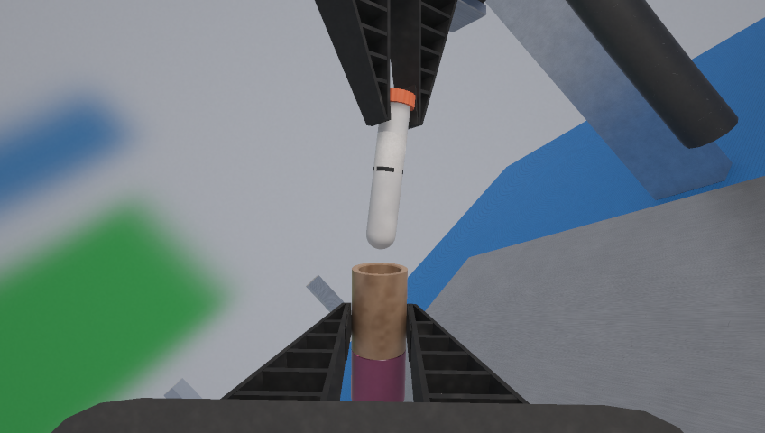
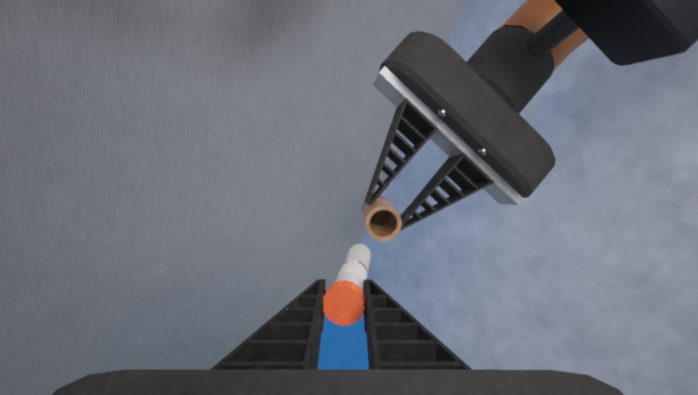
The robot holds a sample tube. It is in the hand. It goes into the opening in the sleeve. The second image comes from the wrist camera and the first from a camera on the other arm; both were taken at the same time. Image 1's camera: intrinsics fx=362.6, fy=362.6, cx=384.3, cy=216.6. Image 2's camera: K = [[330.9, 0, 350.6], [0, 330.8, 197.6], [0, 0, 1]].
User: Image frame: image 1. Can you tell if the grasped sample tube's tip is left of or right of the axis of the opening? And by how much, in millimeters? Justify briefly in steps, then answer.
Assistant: Tip at [379, 249], opening at [379, 268]
Gap along the axis ≈ 3.7 mm
Pushed straight in, it lands at [379, 257]
Its miss has a component of 0.9 px left
Scale that way ≈ 2.43 px/mm
Offset = 0.9 / 2.43 = 0.4 mm
Final answer: 0.4 mm left
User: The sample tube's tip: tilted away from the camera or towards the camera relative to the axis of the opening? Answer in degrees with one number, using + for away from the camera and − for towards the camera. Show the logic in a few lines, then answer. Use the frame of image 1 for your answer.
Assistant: If it were straight, the sample tube would be seen about 80° from end-on
It's seen about 84° from end-on
Its back end leans 84 - 80 = 4° away from the camera, so its tip points towards the camera
Final answer: -4
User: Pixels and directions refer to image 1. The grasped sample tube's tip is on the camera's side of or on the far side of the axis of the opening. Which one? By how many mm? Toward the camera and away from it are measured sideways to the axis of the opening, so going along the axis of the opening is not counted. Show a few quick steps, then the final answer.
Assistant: Image 1: tip at [379, 249], opening at [379, 268]
Image 2: tip at [360, 252], opening at [383, 223]
Let g be the gap along the axis, d the offset away from image 1's camera, and s the offset to the right in image 1
s ≈ -0.4 mm
In image 1 it looks 8.5 mm out along the axis: 0.97 g + 0.23 d = 8.5
In image 2 it looks -19.2 mm across the axis (right is positive): -0.92 d - 0.4 s = -19.2
Solving: g = 3.8 mm, d = 21.0 mm
Final answer: 21.0 mm to the far side
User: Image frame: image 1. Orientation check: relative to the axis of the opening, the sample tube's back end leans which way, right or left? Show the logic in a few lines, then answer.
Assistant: Tip at [379, 249]
50 mm back along its center line: [392, 136]
If it were straight, that would be at [380, 133]
The difference has a component of 11.4 px right
At about 2.31 px/mm, that's 11.4 / 2.31 = 4.9 mm
Its back end leans asin(4.9 / 50) = 6° that way, so its tip points left
Final answer: right
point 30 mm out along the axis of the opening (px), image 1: [381, 190]
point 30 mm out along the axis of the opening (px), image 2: [389, 236]
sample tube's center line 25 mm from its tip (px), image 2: [355, 266]
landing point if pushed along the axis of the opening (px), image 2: [360, 250]
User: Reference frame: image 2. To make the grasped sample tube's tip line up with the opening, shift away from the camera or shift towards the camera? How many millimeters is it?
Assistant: 12.0 mm towards
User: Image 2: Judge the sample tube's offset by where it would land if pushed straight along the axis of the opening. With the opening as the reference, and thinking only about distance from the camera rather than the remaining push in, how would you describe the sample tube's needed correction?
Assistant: Closer to the camera
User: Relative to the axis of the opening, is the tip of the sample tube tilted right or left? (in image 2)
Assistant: right
